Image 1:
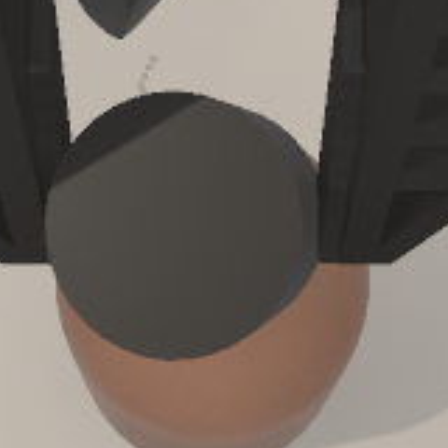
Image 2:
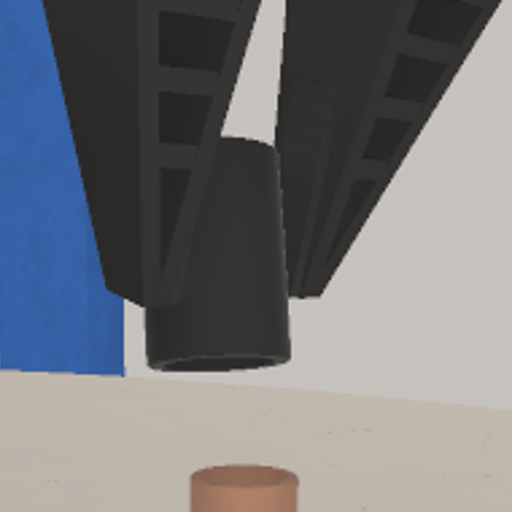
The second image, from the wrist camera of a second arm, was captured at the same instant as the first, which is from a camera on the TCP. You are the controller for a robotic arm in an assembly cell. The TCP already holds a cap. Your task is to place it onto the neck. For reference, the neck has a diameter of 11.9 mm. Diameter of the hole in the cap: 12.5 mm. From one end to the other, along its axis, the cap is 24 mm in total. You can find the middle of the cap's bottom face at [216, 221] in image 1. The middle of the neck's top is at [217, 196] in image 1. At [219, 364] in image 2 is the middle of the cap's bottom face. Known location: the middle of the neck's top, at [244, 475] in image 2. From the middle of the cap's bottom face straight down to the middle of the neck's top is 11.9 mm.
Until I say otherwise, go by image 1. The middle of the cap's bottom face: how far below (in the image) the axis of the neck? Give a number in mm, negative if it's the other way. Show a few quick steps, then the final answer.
Leading end at [216, 221], neck at [217, 196]
Gap along the axis ≈ 11.9 mm
Pushed straight on, it lands at [215, 250]
Its miss has a component of 54.0 px down in the image
Scale that way ≈ 13.09 px/mm
Offset = 54.0 / 13.09 = 4.1 mm
Answer: 4.1

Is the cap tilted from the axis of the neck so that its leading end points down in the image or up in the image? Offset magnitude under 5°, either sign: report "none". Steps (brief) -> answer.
Leading end at [216, 221]
20 mm back along its center line: [180, 227]
If it were straight, that would be at [220, 158]
The difference has a component of 67.1 px down in the image
At about 16.33 px/mm, that's 67.1 / 16.33 = 4.1 mm
Its tail end leans asin(4.1 / 20) = 12° that way, so its leading end points up in the image
Answer: Up

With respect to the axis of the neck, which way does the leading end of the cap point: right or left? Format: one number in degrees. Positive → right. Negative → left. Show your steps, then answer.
Leading end at [216, 221]
20 mm back along its center line: [180, 227]
If it were straight, that would be at [220, 158]
The difference has a component of 39.4 px left
At about 15.96 px/mm, that's 39.4 / 15.96 = 2.5 mm
Its tail end leans asin(2.5 / 20) = 7° that way, so its leading end points right
Answer: 7
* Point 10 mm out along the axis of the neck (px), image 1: [218, 168]
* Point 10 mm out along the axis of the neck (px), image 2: [244, 384]
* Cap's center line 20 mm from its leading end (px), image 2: [209, 189]
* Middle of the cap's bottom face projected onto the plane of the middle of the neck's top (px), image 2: [219, 469]
